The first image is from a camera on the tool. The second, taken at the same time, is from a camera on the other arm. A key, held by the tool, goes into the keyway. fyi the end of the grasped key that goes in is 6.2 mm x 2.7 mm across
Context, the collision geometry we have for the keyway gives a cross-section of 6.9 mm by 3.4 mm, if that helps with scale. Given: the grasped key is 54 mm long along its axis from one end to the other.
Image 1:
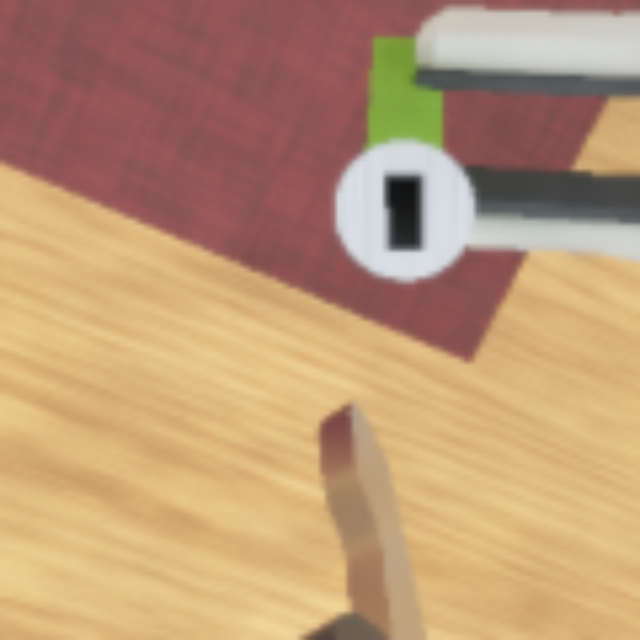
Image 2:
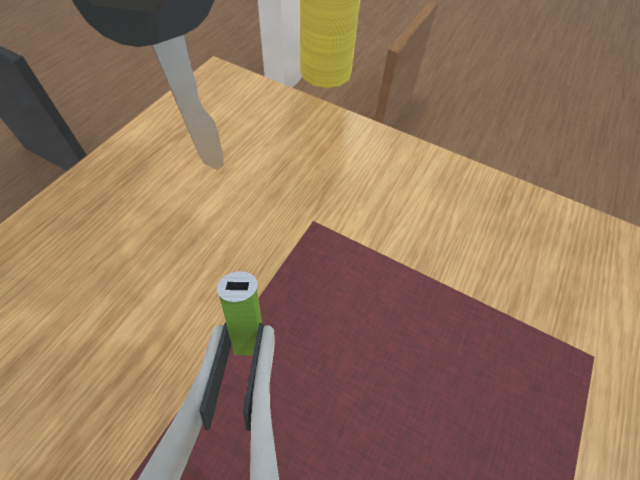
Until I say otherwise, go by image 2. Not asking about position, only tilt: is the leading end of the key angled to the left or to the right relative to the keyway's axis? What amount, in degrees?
9° right
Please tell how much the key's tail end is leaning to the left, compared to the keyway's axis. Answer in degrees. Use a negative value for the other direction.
+9
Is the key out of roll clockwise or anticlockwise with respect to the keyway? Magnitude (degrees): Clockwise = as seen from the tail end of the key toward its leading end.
31° anticlockwise
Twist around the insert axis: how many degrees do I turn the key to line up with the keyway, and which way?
31°, clockwise
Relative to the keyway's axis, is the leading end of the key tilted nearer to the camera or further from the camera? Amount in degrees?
6° further
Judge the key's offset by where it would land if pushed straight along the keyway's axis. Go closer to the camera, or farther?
Closer.
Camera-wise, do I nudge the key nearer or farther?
nearer
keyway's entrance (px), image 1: [404, 211]
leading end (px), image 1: [344, 418]
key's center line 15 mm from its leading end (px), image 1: [369, 544]
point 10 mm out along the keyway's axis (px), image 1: [403, 255]
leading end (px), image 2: [217, 165]
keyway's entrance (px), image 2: [237, 286]
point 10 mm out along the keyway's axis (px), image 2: [232, 263]
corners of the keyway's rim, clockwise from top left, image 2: [227, 281], [249, 282], [247, 290], [225, 290]
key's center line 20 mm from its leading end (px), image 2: [187, 88]
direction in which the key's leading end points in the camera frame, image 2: [0.11, 0.63, 0.77]
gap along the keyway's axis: 40.0 mm
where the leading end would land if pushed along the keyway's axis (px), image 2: [239, 276]
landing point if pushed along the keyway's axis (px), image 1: [359, 212]
